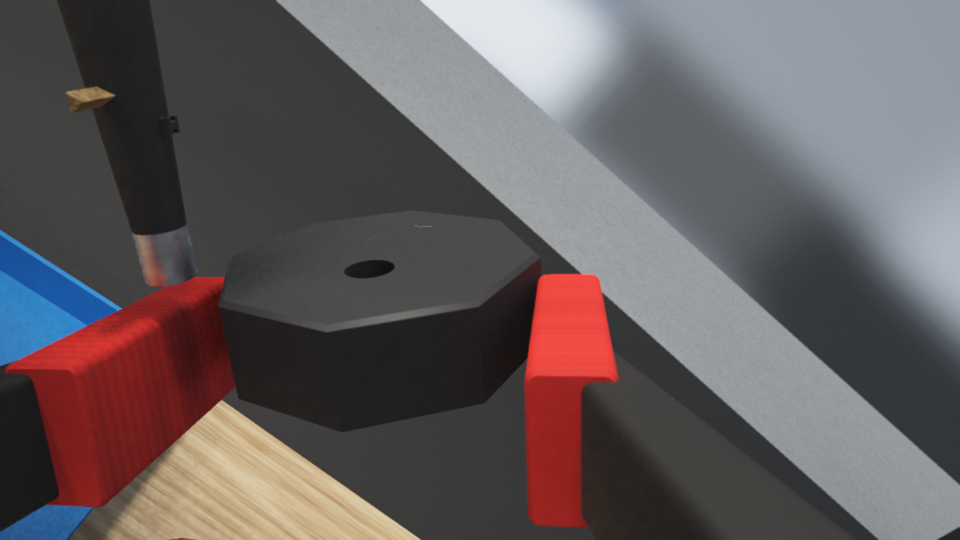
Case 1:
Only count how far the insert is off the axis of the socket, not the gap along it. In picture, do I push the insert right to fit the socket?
Yes

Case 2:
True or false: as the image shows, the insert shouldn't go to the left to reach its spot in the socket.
True
